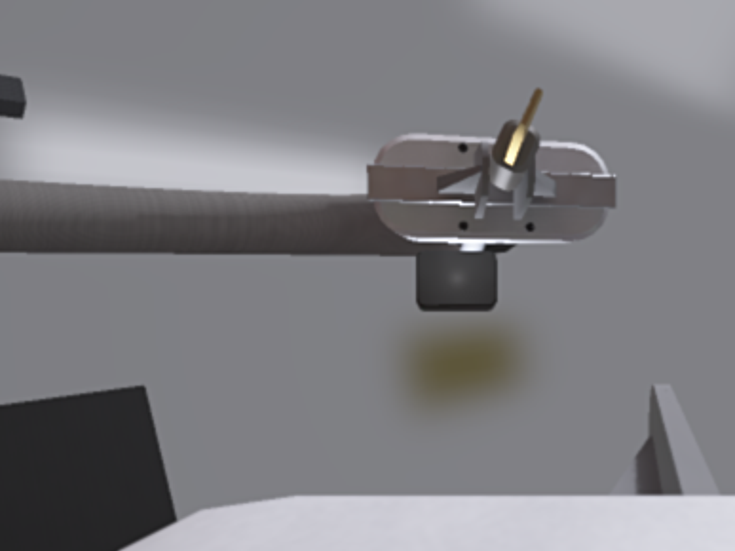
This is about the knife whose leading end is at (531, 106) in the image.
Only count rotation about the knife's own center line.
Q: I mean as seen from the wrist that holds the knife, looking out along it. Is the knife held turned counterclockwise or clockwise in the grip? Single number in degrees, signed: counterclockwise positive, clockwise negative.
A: 25
